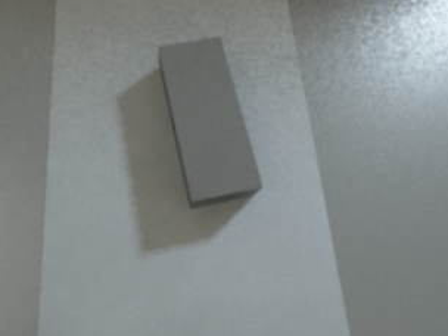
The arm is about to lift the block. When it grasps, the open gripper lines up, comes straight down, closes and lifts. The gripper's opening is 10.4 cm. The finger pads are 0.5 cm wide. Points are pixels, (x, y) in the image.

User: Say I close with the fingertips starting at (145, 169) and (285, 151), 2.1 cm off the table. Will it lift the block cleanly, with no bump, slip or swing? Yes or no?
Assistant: Yes
